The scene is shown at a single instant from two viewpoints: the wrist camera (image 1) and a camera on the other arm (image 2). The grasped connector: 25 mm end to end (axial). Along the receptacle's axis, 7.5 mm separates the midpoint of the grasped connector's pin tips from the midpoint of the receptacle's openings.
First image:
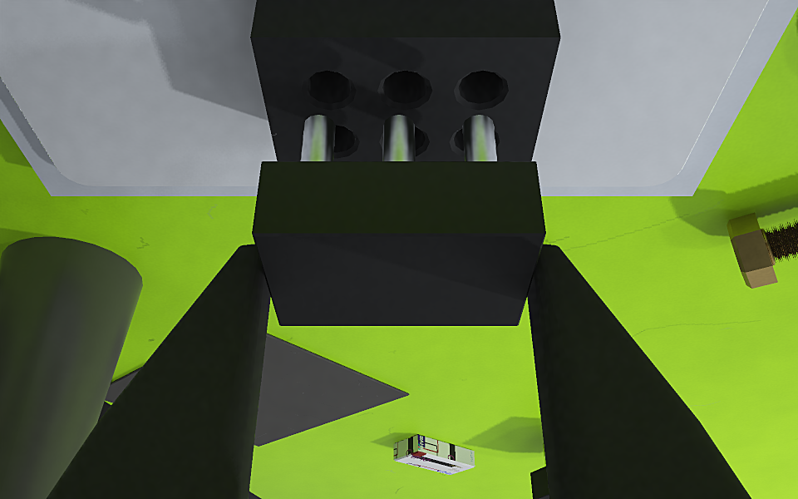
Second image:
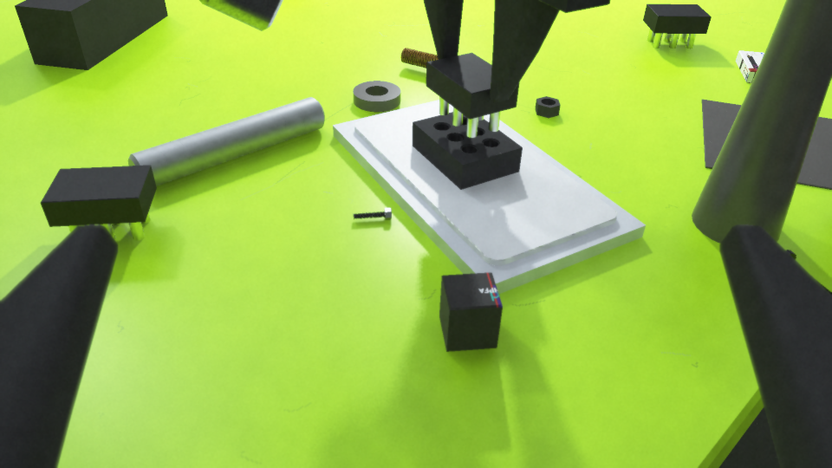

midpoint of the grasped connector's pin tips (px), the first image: (398, 152)
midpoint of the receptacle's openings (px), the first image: (404, 117)
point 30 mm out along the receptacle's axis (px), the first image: (405, 273)
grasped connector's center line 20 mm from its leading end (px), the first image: (398, 258)
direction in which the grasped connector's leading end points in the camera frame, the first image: [0.00, -0.84, 0.55]
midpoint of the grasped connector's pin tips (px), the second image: (468, 121)
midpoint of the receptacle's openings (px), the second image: (466, 134)
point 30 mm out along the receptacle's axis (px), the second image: (470, 75)
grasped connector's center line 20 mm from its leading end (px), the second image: (471, 81)
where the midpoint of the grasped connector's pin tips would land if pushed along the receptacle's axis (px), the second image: (467, 135)
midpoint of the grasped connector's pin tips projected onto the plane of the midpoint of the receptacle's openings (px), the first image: (399, 117)

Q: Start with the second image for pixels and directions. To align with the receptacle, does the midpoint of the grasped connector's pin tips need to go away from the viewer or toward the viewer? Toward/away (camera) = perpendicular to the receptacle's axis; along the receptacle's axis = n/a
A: away

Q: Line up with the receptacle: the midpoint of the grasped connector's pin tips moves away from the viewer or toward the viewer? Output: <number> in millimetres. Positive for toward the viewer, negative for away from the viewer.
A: -1

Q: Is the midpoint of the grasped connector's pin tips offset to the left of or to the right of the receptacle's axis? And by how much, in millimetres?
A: 0 mm

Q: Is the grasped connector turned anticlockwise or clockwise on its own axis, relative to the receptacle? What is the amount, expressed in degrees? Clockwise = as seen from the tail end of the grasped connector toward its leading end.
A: 0.0 degrees

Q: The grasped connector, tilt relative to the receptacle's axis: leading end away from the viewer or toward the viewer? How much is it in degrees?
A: 0.0 degrees

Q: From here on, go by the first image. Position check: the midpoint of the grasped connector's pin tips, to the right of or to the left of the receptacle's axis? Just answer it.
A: left

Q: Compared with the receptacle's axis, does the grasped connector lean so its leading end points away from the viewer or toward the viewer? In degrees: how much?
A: 0.0 degrees
